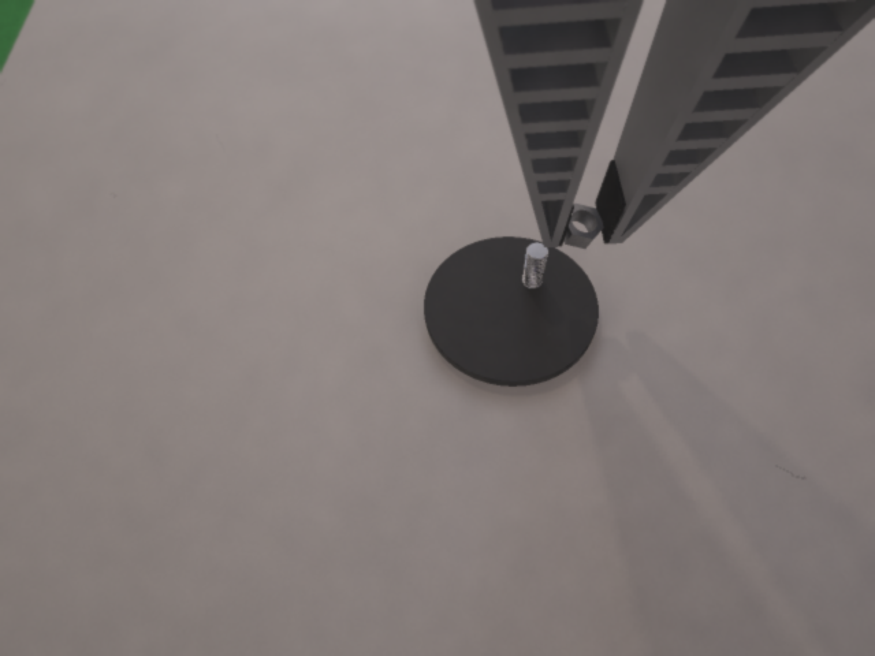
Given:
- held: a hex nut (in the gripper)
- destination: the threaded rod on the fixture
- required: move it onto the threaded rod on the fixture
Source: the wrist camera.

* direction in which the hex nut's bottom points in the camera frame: [-0.15, 0.36, 0.92]
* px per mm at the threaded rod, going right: 3.7
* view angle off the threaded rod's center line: 40 degrees
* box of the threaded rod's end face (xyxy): [526, 242, 548, 258]
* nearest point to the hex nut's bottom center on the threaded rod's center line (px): (540, 233)

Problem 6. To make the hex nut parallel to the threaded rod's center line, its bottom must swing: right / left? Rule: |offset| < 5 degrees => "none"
right

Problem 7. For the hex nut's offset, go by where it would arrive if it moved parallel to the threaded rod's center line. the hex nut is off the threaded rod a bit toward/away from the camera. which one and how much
away, 2.8 mm

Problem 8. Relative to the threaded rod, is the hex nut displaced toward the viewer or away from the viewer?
Away from the viewer
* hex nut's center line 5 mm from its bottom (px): (584, 221)

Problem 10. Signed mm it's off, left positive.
-8.8 mm
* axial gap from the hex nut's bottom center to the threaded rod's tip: 0.67 cm
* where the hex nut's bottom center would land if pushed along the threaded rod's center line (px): (571, 248)
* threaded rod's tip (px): (537, 250)
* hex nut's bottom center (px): (576, 231)

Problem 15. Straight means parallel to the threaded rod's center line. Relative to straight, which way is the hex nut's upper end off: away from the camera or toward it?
Its upper end is off toward the camera.

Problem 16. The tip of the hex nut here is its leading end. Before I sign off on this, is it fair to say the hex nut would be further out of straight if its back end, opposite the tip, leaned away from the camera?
No
